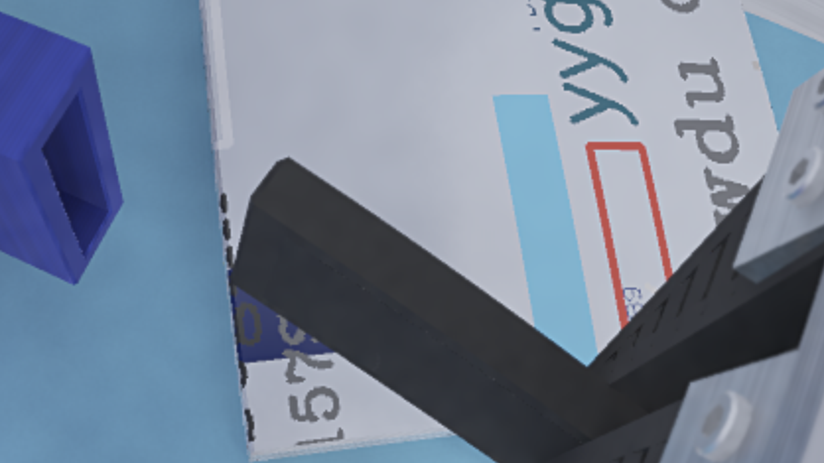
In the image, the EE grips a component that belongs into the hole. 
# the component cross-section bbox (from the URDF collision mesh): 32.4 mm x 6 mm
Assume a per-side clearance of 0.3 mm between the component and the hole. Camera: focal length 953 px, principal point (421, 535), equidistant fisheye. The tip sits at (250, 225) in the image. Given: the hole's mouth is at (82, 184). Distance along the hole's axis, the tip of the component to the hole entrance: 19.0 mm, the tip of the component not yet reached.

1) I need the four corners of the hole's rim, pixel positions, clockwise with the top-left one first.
(79, 91), (111, 212), (85, 257), (43, 147)

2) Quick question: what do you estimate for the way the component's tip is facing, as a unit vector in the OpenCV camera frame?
[-0.81, -0.54, -0.22]

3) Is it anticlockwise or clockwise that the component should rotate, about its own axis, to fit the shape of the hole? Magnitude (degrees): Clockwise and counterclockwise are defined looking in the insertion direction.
2° clockwise

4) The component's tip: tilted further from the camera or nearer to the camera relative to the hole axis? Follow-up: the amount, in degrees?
1° nearer

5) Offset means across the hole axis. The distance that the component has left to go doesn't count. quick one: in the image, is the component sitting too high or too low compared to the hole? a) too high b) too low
a

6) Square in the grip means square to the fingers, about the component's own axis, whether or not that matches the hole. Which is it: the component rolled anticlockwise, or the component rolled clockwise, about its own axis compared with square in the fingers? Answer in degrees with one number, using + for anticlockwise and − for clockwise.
0

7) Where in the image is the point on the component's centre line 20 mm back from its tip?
(397, 323)

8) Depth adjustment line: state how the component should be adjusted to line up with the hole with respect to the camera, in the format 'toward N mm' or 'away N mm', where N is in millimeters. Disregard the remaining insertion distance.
toward 2.9 mm

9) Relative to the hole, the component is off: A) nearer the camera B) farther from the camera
B

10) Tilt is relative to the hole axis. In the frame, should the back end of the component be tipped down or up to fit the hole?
up

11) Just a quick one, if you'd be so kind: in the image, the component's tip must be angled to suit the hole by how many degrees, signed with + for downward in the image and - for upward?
+8°

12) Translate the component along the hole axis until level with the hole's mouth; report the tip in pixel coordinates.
(103, 157)

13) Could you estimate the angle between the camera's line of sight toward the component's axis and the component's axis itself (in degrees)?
84

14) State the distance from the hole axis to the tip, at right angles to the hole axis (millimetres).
4.8
